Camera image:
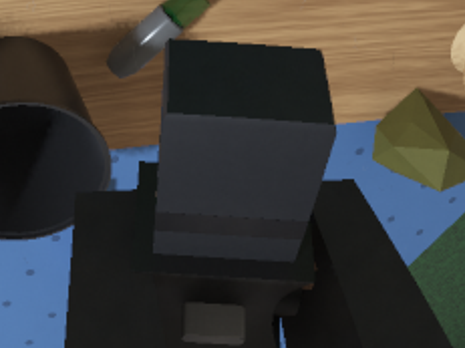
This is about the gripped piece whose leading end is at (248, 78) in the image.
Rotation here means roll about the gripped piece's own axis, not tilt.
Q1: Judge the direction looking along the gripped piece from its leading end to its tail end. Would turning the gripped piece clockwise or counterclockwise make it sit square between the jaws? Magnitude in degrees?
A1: counterclockwise, 11°

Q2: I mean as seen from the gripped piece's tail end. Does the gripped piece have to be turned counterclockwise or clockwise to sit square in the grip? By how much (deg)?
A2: clockwise, 11°
